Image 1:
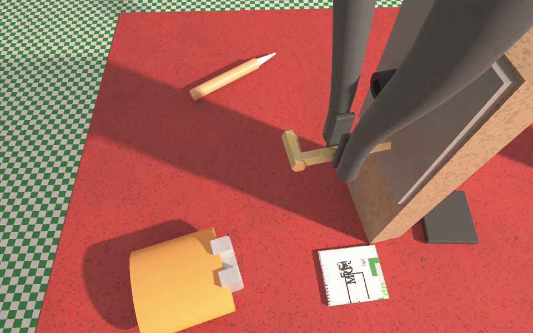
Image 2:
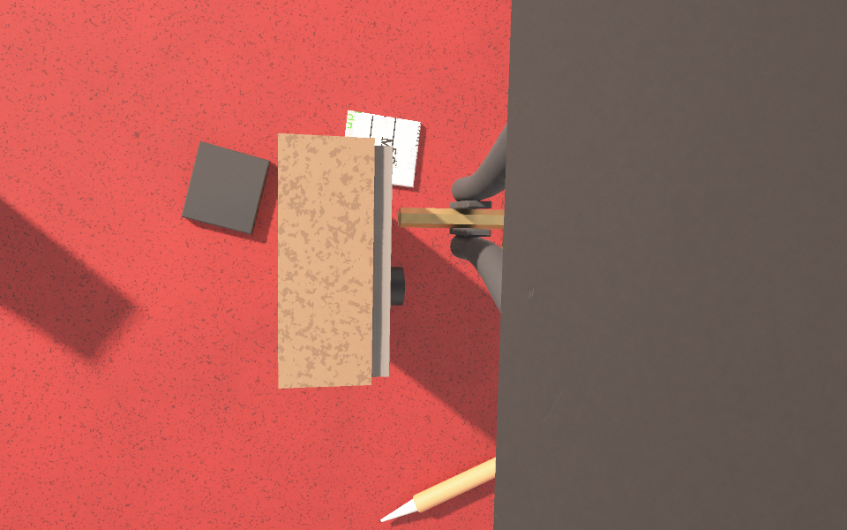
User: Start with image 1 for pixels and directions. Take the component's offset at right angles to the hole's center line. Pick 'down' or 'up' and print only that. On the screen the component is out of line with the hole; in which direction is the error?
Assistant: down

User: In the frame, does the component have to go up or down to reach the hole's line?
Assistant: It has to go up in the frame.

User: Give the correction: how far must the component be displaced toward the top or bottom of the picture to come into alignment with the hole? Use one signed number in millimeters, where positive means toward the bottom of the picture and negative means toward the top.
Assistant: -22.7 mm

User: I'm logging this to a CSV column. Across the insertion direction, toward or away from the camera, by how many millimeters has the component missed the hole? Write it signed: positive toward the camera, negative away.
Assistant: 2.8

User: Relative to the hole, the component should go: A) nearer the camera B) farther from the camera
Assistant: B
